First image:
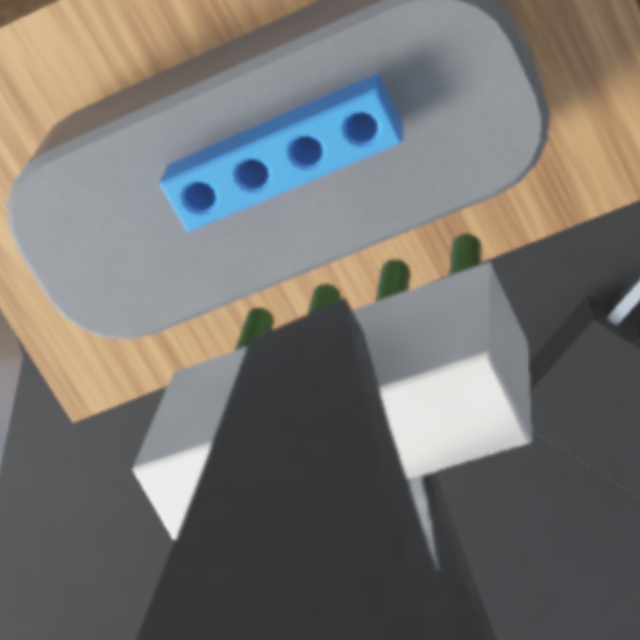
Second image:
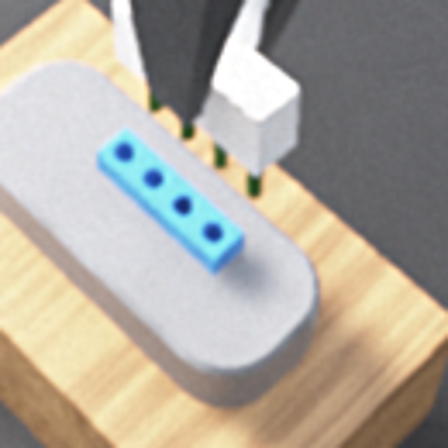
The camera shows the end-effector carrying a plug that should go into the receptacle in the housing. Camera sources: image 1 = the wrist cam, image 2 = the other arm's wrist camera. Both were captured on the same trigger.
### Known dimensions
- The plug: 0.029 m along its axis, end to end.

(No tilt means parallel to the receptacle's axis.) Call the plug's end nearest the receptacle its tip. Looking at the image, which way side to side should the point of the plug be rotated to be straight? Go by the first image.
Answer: Left

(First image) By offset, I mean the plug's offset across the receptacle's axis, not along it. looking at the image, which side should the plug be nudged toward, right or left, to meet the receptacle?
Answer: left

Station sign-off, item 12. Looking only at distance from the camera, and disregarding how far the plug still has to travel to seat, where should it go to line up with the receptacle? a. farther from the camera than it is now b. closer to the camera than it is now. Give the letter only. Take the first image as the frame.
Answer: a
